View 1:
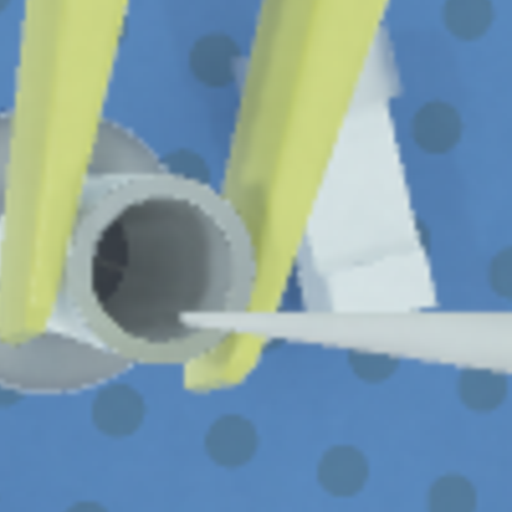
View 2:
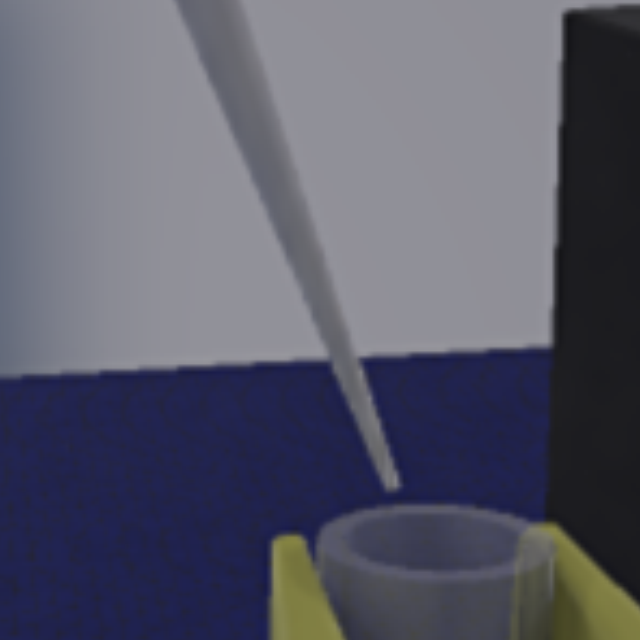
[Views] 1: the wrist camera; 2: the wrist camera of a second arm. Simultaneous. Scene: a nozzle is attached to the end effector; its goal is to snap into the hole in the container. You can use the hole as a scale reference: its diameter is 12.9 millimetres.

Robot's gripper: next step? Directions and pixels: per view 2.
Swing the nozzle's back end 19.1° to the right and 10.9° away from the viewer, pivoting on its tip. Shift the nozzle 0.31 cm to the right and 0.30 cm toward the viewer. Then guide it straight in.
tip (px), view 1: (185, 317)
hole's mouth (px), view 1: (162, 269)
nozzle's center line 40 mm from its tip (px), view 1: (490, 340)
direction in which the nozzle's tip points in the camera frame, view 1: [-0.55, -0.01, 0.83]
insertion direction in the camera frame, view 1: [-0.20, -0.02, 0.98]
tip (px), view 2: (392, 487)
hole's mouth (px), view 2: (434, 541)
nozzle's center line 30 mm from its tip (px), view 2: (255, 123)
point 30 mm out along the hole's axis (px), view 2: (448, 128)
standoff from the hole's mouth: 0.31 cm
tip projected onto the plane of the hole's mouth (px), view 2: (391, 526)
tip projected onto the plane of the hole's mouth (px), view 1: (178, 316)

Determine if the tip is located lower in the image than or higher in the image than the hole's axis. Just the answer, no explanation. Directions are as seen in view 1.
lower

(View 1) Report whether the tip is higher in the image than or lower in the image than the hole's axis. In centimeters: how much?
lower, 0.41 cm
